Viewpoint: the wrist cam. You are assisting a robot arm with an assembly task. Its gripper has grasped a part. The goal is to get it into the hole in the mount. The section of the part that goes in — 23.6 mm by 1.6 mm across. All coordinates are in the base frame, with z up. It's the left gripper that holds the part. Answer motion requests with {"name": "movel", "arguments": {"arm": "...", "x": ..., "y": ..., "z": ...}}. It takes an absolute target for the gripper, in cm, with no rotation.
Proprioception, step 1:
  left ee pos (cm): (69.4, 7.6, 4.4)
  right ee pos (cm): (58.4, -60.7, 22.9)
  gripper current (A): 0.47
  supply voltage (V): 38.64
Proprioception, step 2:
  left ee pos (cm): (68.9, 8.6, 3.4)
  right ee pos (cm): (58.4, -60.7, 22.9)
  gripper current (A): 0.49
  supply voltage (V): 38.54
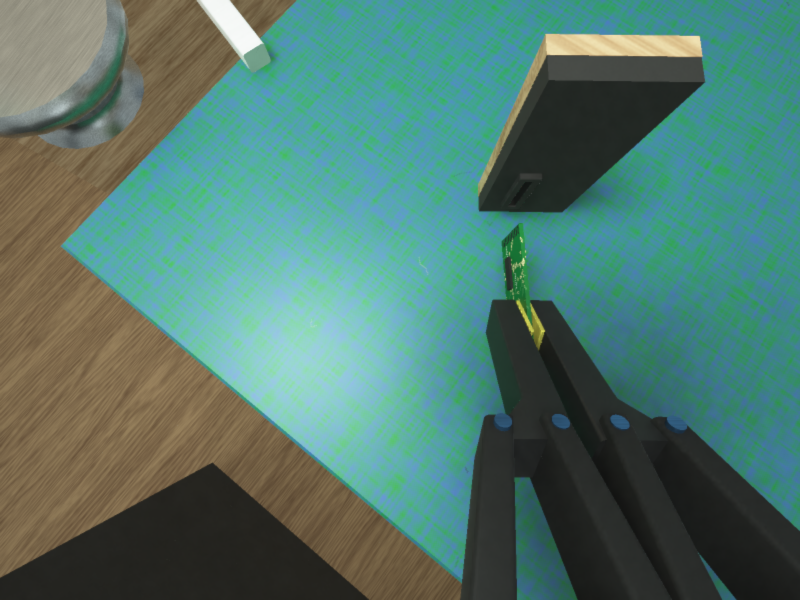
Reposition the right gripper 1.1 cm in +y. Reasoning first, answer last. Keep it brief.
Now at (58.4, -60.7, 22.9)
Move by (0.0, 1.1, 0.0)
x: 58.4 + 0.0 = 58.4
y: -60.7 + 1.1 = -59.6
z: 22.9 + 0.0 = 22.9
=> {"name": "movel", "arguments": {"arm": "right", "x": 58.4, "y": -59.6, "z": 22.9}}
